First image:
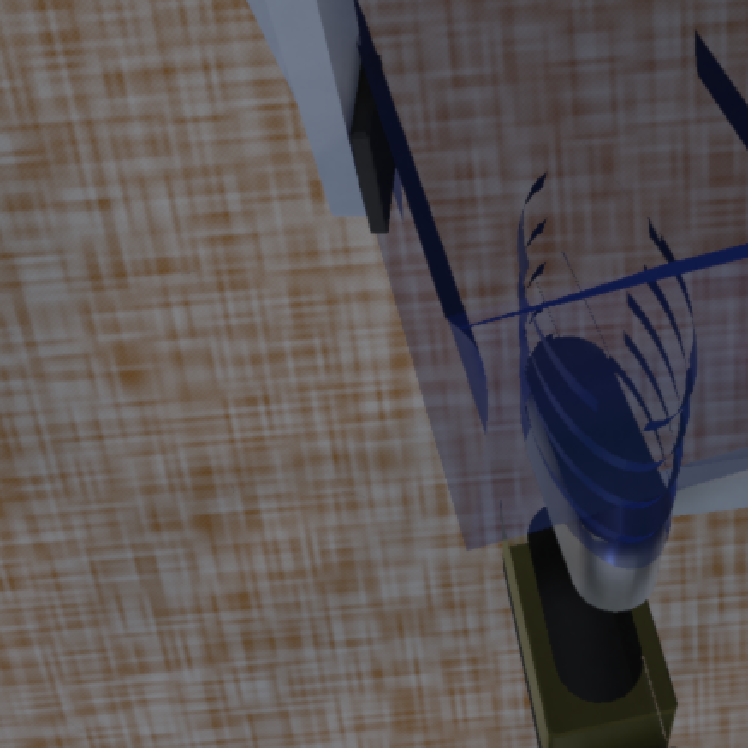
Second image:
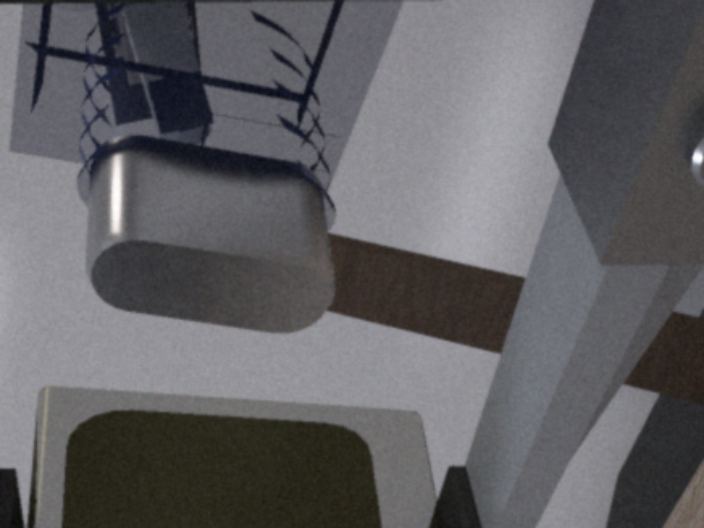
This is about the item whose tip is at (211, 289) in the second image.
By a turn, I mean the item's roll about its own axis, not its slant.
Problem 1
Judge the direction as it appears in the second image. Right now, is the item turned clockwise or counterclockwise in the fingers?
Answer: Clockwise

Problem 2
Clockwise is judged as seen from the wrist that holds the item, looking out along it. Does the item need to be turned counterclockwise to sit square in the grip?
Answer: No

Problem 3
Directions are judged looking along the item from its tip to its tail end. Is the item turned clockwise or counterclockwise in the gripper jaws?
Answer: Clockwise

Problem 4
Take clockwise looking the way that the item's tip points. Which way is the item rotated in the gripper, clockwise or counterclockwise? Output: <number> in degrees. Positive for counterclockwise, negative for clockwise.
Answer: 18.6
